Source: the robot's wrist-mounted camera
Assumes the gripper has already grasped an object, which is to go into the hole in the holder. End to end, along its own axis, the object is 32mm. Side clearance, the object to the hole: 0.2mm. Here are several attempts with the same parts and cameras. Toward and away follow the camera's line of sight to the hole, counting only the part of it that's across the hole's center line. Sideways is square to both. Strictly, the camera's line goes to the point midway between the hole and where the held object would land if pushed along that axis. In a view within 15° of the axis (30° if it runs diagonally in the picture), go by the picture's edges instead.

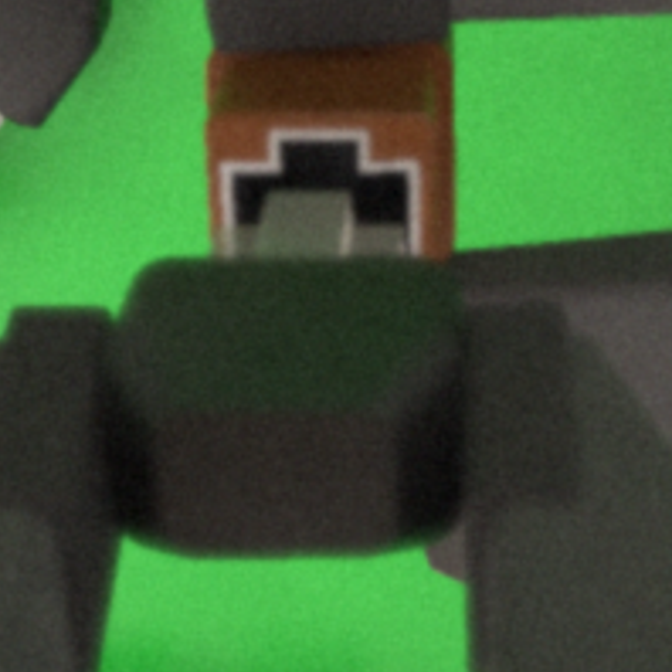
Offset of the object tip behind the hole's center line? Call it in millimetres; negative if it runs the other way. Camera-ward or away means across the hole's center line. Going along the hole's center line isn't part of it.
0.0
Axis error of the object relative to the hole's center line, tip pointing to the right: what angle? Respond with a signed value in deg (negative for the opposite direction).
0
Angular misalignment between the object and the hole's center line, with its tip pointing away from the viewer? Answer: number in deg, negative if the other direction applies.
0
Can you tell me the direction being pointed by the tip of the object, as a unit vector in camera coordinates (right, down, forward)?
[-0.02, -0.40, 0.91]

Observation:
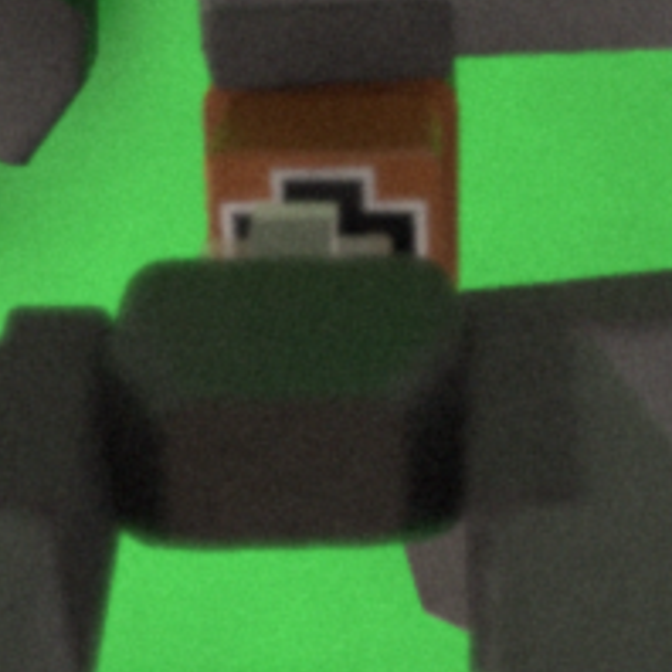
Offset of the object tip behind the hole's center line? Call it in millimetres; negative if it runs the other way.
0.0
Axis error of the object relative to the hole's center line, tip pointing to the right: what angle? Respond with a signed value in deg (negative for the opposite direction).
-1
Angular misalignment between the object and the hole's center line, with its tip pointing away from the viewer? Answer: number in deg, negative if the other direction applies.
2
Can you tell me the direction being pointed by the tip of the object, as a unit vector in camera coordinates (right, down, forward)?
[-0.06, -0.36, 0.93]

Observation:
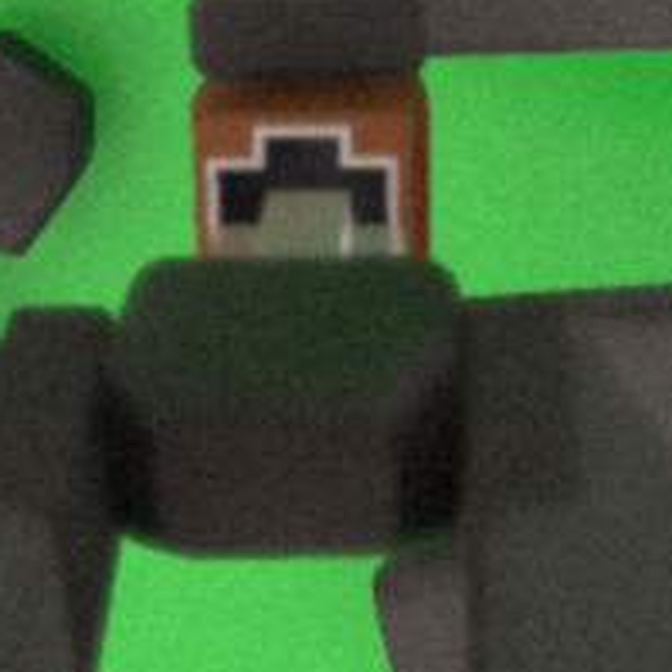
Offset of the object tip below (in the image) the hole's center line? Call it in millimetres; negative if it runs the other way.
1.5
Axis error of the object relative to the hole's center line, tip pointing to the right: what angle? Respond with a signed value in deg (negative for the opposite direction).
1
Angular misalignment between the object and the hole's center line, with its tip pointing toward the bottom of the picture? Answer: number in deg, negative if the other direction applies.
-10
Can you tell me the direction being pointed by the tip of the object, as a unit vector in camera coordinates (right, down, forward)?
[-0.02, -0.40, 0.91]

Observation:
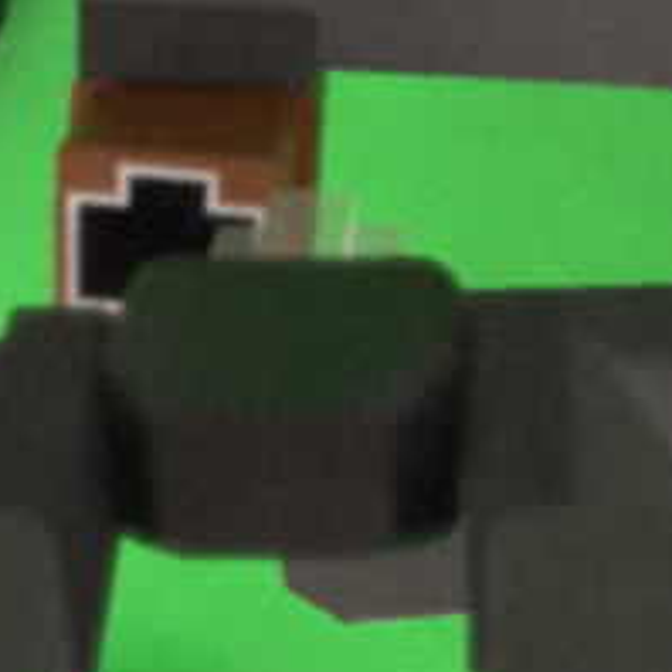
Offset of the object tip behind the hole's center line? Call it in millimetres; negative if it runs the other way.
-5.7
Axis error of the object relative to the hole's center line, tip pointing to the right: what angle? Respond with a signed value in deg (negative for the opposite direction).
0
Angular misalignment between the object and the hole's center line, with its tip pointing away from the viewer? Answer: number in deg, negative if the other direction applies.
0
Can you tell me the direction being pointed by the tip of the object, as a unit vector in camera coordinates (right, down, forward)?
[0.00, -0.41, 0.91]

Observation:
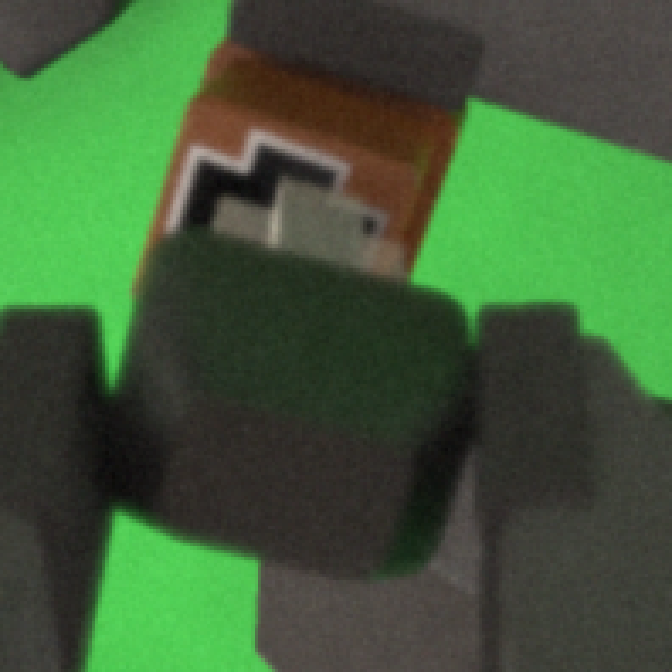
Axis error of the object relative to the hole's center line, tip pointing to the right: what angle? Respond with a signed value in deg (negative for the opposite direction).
-9
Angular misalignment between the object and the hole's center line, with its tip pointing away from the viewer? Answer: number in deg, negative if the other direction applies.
-2
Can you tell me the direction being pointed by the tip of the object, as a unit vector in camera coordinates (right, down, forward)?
[-0.05, -0.43, 0.90]

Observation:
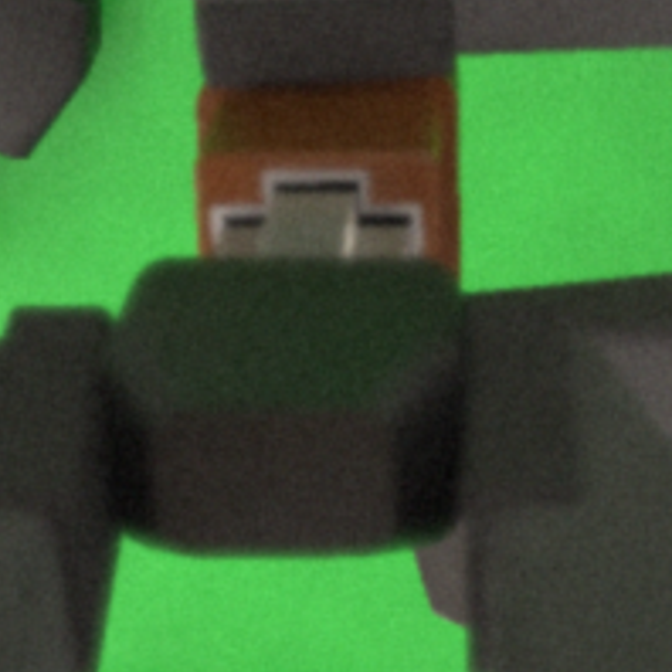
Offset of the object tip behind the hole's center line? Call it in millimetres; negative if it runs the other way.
0.0
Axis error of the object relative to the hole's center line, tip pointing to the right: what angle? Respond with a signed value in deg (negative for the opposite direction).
1
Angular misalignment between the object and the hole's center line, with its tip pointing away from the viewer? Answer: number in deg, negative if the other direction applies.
0
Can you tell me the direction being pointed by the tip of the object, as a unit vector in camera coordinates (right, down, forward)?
[0.00, -0.40, 0.92]

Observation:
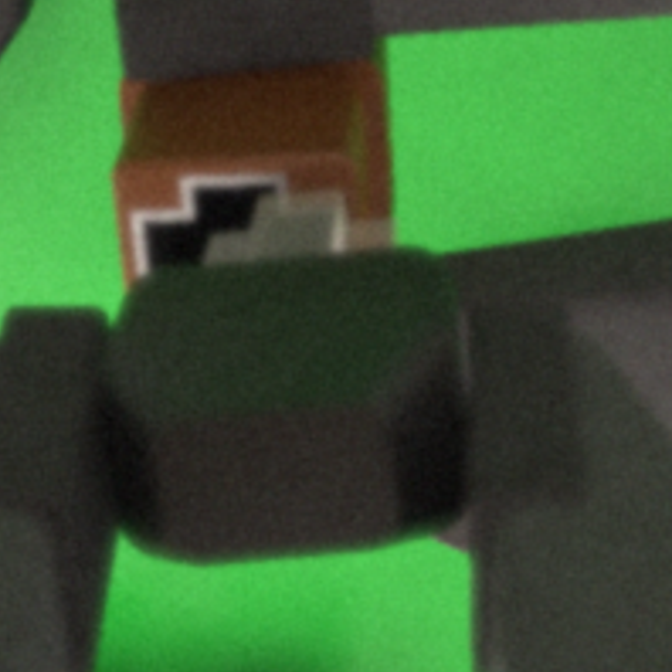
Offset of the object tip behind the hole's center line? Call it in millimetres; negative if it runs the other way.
-1.3
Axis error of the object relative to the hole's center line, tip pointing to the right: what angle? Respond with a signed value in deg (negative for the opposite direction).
1
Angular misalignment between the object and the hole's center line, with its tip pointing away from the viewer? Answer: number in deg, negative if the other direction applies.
5
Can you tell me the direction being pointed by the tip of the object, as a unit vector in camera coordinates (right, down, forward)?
[-0.02, -0.40, 0.91]

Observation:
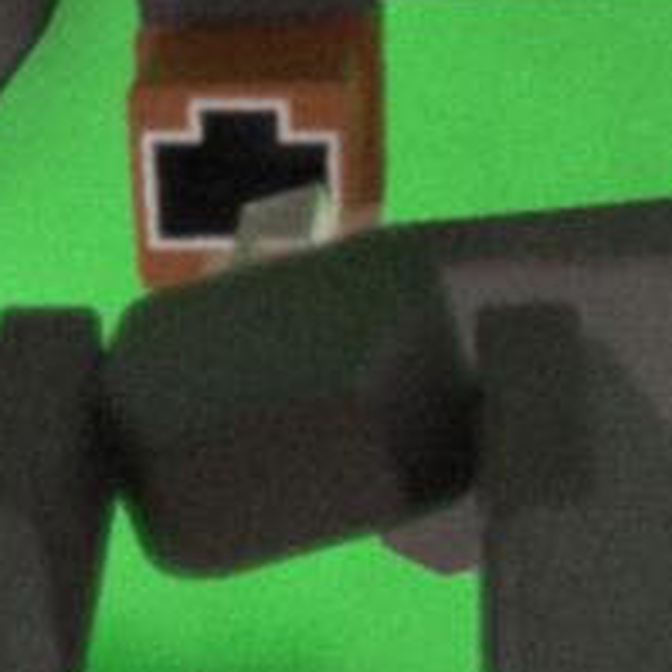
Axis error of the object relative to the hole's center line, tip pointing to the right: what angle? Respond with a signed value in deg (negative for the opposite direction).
0
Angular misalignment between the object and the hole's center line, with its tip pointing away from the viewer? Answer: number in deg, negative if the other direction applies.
0
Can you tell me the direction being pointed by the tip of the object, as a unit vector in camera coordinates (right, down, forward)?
[-0.02, -0.40, 0.91]
